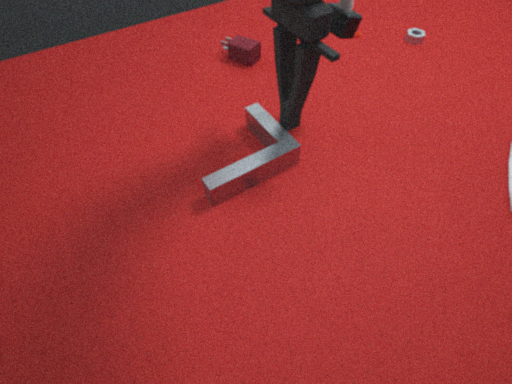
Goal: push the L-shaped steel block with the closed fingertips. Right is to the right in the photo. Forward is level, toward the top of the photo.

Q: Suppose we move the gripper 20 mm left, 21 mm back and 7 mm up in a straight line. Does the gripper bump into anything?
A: Yes.
